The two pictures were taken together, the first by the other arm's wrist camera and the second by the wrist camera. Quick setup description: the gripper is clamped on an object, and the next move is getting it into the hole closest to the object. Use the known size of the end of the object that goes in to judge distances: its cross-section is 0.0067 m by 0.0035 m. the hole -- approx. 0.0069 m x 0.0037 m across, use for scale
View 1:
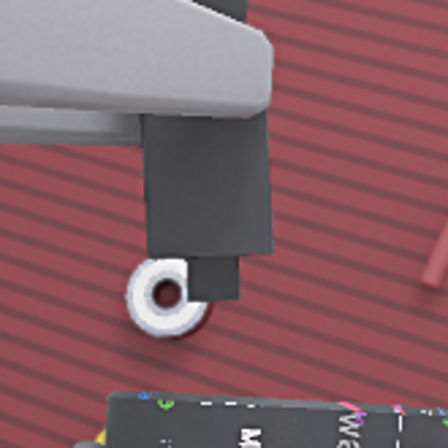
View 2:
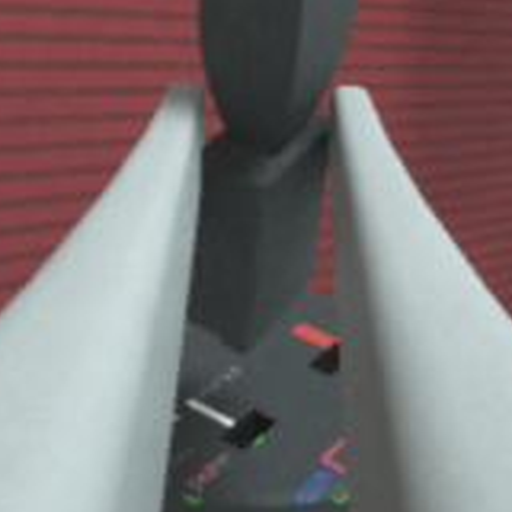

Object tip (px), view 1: (214, 301)
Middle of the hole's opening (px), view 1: (202, 395)
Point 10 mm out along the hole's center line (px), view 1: (207, 317)
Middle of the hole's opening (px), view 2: (249, 429)
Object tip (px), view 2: (247, 334)
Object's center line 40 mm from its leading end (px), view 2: (276, 39)
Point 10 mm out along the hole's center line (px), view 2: (250, 356)
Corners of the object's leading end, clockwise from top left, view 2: (249, 312), (274, 324), (245, 357), (219, 344)
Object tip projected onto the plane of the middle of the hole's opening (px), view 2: (245, 423)
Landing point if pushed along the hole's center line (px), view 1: (208, 396)
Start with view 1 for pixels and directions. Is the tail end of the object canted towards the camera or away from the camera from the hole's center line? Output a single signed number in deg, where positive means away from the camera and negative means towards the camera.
-7
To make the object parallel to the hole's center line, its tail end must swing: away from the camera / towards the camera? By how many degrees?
Away, 7°
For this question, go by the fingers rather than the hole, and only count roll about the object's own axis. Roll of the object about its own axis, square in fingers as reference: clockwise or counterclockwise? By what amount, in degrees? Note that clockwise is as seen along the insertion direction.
Clockwise, 30°
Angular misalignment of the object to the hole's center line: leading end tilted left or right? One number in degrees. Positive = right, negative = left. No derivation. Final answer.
6
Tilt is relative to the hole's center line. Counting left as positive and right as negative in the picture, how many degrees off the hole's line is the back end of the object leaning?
6°
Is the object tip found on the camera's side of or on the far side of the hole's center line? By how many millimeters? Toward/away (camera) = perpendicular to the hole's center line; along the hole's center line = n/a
Far side, 0.9 mm
